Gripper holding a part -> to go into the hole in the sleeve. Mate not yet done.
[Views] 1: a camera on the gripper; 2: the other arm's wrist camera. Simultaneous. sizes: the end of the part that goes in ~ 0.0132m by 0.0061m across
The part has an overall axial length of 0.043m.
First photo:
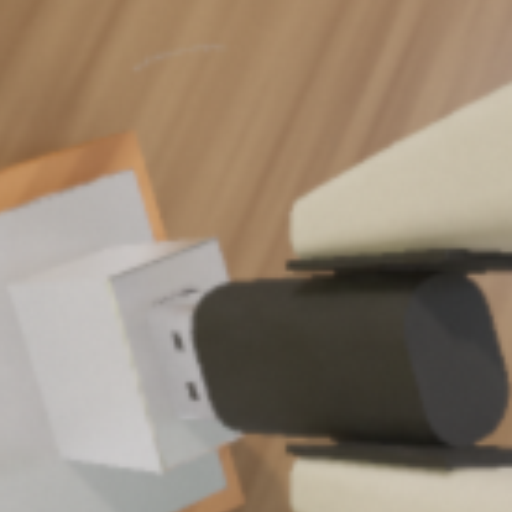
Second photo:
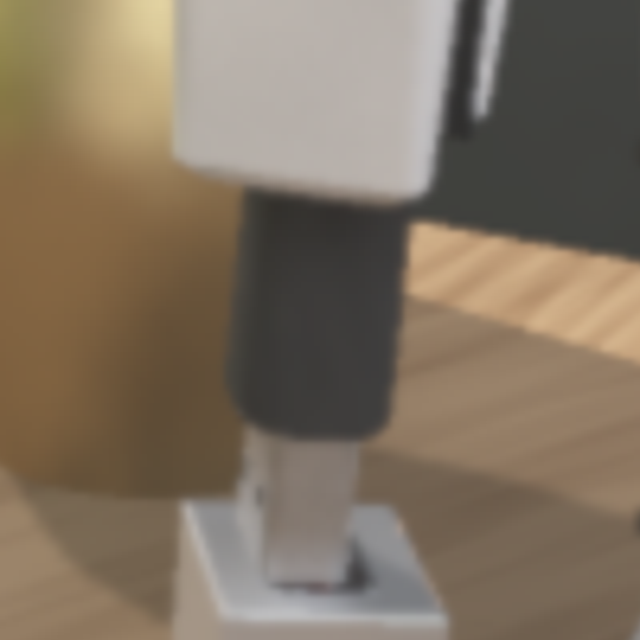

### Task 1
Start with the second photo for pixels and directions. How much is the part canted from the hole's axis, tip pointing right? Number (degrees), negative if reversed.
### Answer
-1
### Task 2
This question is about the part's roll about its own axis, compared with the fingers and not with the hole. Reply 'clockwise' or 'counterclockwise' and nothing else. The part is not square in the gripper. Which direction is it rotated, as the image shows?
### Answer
counterclockwise
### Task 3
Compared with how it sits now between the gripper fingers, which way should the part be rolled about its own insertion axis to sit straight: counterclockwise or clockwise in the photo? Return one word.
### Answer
clockwise
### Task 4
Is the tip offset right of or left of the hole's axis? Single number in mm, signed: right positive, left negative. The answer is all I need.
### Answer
-1.5
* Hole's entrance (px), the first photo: [191, 352]
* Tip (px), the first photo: [181, 356]
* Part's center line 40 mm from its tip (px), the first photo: [431, 358]
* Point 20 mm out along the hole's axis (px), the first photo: [299, 355]
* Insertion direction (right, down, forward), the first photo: [-0.49, 0.05, 0.87]
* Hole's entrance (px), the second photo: [311, 556]
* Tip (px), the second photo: [290, 552]
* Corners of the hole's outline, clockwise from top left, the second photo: [251, 522], [342, 524], [373, 592], [278, 590]
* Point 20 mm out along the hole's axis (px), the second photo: [333, 281]
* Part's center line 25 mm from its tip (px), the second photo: [326, 207]
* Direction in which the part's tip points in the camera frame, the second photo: [-0.09, 0.97, 0.22]
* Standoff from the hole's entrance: 0.2 mm
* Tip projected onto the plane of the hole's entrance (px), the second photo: [289, 555]
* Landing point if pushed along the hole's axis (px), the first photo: [180, 356]
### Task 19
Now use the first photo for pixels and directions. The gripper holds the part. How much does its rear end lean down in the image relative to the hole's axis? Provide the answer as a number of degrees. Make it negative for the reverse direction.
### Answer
0
